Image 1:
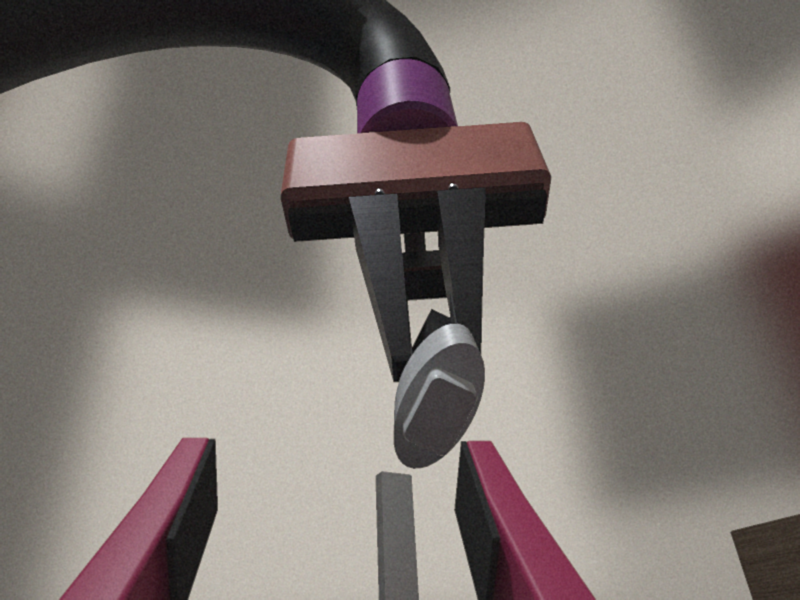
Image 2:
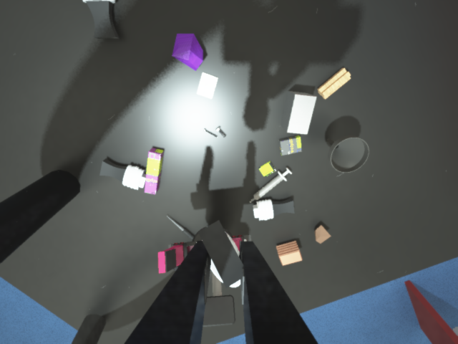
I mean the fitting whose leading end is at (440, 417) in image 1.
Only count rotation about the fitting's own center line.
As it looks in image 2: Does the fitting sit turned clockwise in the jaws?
No

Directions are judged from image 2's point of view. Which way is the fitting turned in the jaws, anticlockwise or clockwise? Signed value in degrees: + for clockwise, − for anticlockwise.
-30
